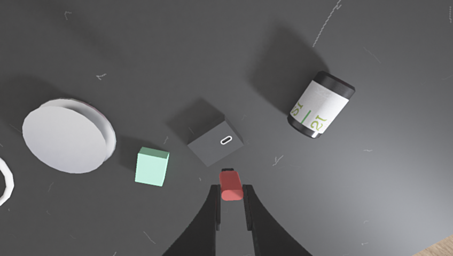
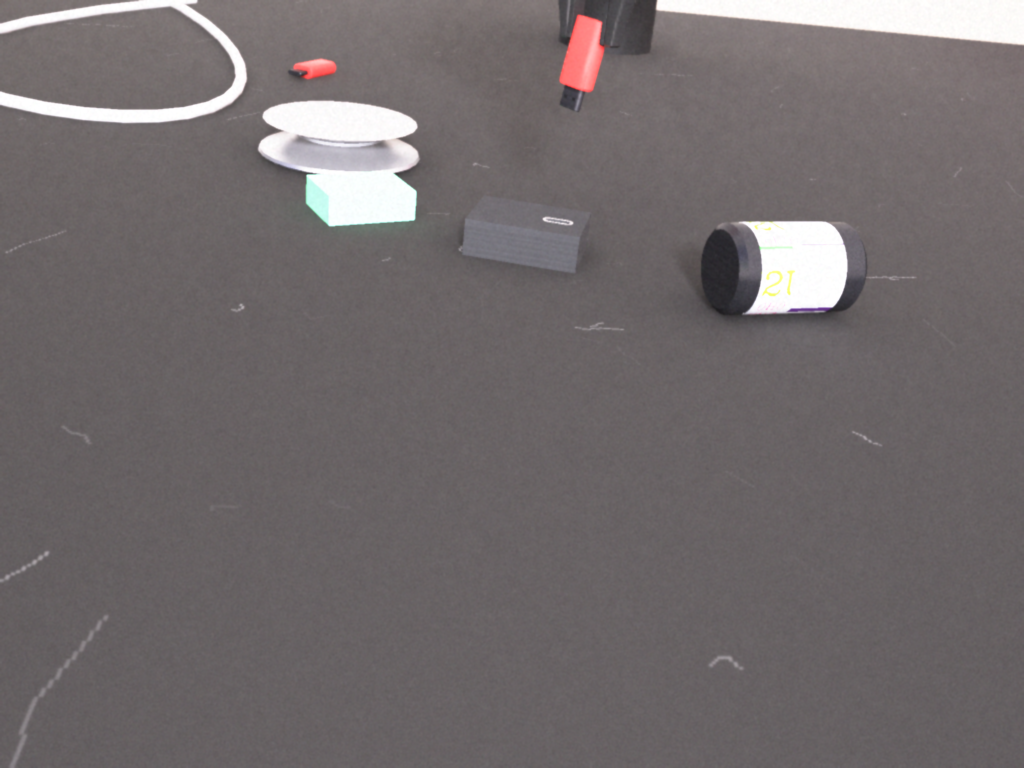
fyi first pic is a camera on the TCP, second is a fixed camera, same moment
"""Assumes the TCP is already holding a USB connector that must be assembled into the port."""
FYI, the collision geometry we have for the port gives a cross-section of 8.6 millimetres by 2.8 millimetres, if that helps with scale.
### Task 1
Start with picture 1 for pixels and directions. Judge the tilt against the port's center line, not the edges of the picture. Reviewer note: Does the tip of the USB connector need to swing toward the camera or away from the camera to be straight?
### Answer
The tip needs to swing 11° toward the camera.
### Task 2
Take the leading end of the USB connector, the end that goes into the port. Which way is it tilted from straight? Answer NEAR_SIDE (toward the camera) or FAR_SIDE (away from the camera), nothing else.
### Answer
FAR_SIDE
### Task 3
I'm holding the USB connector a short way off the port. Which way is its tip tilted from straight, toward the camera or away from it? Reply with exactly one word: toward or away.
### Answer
away
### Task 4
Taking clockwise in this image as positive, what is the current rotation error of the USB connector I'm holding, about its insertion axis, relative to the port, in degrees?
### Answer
+35°
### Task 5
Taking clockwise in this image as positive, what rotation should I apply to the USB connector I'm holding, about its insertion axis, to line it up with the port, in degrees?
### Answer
-35°
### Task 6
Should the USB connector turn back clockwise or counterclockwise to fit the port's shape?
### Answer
counterclockwise
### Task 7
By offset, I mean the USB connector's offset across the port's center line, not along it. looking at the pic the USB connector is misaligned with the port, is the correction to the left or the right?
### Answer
to the right
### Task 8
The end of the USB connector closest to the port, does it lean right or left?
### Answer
It leans left.
